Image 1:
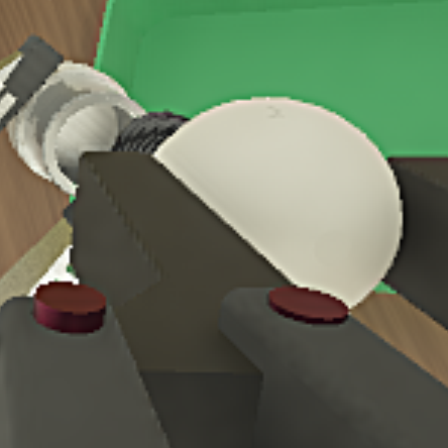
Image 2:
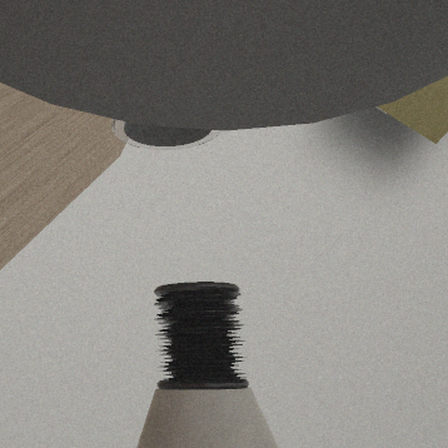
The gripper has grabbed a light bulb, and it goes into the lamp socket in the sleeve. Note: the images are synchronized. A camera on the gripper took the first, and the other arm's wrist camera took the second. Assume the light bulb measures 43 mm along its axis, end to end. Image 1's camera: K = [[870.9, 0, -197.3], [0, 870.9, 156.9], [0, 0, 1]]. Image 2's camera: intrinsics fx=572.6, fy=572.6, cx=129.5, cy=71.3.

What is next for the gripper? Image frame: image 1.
Tilt the light bulb's rear end 2.1° left and 3.0° toward the bottom of the picture, pivoting on its leading end. Move the light bulb 0.53 cm toward the bottom of the picture. Then guide it straight in.
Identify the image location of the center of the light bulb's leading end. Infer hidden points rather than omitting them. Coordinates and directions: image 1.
(154, 156)
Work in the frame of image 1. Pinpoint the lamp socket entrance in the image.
(99, 147)
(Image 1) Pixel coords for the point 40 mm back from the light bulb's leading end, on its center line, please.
(314, 239)
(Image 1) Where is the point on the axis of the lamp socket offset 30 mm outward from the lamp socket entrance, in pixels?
(163, 199)
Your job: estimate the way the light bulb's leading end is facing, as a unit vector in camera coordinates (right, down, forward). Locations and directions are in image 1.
[-0.02, -0.21, 0.98]
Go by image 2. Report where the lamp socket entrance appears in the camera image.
(168, 128)
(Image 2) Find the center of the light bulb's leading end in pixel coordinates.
(196, 287)
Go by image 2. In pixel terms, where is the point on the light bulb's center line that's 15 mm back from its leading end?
(203, 396)
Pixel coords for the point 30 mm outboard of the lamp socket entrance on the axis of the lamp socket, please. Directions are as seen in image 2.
(177, 312)
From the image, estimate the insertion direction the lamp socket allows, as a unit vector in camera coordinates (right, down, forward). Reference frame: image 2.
[-0.01, -0.86, 0.52]
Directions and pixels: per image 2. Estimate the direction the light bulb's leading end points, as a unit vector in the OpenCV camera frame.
[-0.02, -0.89, 0.46]
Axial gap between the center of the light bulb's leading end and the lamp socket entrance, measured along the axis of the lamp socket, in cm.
2.58 cm
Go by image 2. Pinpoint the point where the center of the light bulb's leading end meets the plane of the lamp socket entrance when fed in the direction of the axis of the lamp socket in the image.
(186, 137)
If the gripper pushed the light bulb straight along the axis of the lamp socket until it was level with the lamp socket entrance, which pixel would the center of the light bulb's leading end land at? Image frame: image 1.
(100, 118)
